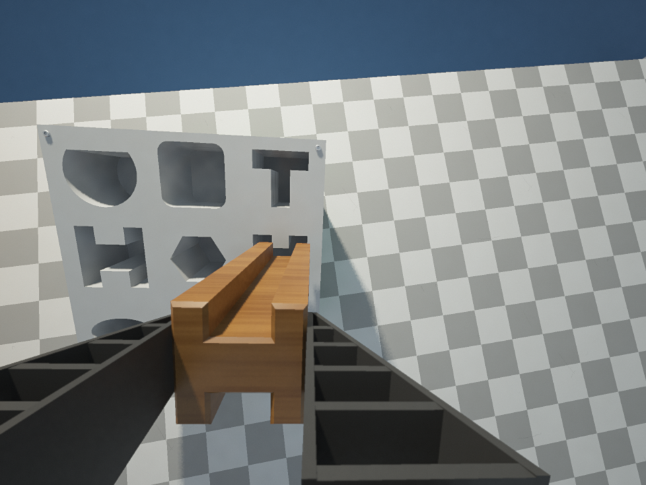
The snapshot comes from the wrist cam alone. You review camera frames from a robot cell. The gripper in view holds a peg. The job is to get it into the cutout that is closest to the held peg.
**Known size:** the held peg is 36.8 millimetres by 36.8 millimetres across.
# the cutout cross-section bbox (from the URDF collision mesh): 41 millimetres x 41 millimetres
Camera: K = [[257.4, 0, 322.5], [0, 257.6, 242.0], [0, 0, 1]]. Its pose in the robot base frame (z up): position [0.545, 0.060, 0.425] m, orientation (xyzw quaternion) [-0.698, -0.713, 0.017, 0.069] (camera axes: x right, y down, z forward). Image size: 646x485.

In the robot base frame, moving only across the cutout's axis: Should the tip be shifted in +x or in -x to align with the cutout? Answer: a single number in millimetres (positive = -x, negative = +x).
1.8
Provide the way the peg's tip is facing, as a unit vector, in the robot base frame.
[-0.25, 0.03, -0.97]
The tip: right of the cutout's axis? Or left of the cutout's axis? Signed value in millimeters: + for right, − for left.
4.5
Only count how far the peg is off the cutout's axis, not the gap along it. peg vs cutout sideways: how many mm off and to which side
4.5 mm, right
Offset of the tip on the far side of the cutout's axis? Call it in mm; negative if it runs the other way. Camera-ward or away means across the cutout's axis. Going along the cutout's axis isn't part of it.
0.7
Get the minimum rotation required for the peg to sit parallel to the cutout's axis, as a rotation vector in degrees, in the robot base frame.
[-1, 5, 0]
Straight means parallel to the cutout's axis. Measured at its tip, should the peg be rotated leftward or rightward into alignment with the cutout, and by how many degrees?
Leftward, 3°
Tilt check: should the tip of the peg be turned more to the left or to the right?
left
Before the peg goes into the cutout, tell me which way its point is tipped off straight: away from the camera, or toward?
Away
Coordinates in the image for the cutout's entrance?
(280, 261)
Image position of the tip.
(284, 267)
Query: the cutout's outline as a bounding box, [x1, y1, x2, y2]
[252, 234, 307, 286]
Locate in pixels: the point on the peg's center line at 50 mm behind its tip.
(275, 288)
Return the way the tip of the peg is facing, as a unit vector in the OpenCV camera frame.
[-0.04, -0.13, 0.99]
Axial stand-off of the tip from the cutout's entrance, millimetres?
8.5 mm
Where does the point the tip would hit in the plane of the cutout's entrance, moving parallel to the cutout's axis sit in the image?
(285, 263)
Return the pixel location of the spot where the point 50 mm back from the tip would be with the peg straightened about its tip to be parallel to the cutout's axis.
(277, 295)
